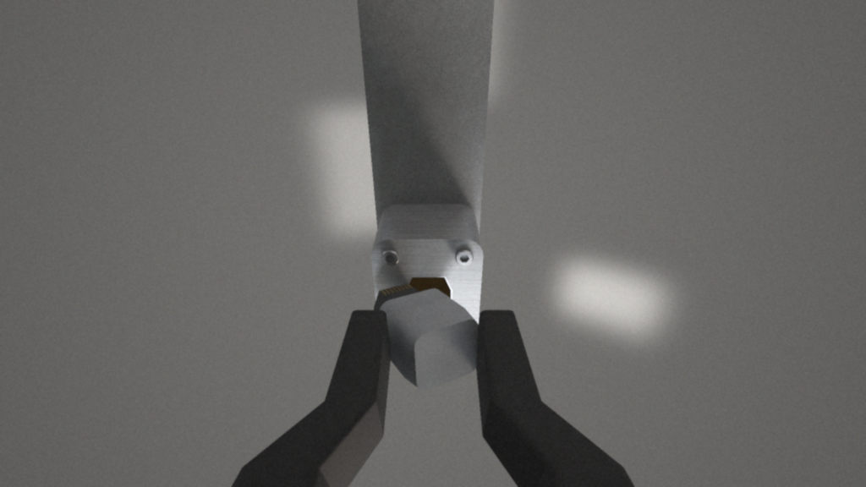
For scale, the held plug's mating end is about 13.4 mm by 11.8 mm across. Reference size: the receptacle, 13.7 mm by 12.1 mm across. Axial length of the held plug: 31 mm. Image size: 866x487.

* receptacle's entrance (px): [428, 293]
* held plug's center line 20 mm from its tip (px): [426, 334]
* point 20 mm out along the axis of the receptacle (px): [427, 341]
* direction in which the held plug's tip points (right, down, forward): [-0.49, -0.24, 0.84]
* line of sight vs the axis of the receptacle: 38°
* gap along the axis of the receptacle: 4 mm
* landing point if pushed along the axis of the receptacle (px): [396, 297]
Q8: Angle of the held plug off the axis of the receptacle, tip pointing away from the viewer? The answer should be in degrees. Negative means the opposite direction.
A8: 17
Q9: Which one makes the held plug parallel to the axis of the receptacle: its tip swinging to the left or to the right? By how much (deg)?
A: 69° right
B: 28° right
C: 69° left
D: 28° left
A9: B
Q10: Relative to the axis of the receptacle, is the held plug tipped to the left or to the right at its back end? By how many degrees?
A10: 28° right
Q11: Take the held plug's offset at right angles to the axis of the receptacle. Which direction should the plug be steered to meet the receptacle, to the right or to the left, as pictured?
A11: It should be steered to the right.
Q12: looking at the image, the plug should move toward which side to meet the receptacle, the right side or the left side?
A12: the right side
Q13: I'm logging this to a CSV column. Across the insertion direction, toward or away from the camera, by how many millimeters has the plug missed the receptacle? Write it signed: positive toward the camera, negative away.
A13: -2
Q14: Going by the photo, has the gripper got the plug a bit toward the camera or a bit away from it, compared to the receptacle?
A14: A bit away from the camera, 2 mm.
